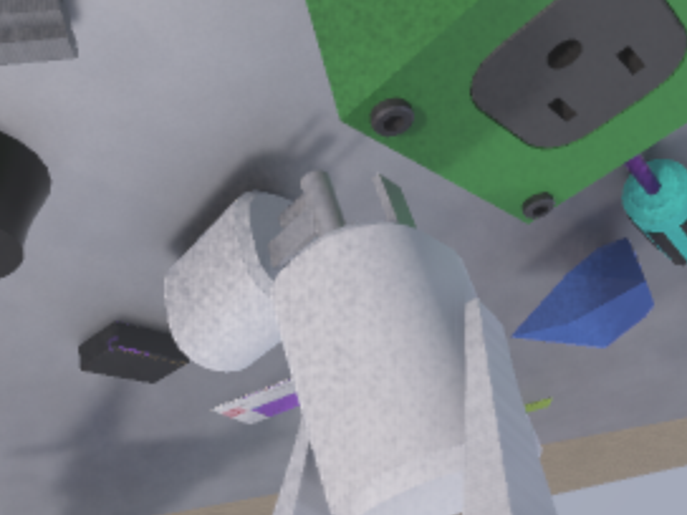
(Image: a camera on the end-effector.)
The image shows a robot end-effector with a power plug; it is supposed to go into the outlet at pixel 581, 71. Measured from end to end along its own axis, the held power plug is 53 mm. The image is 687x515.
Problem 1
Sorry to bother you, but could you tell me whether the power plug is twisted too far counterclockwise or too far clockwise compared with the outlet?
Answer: Clockwise

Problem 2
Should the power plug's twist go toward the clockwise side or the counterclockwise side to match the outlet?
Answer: counterclockwise

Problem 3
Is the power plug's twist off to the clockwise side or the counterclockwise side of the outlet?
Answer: clockwise

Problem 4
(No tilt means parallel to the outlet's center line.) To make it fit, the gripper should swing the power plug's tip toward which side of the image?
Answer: Right

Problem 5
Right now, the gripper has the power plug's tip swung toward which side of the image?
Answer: Left

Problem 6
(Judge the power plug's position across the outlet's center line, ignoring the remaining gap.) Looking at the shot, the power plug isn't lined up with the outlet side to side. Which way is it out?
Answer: Left
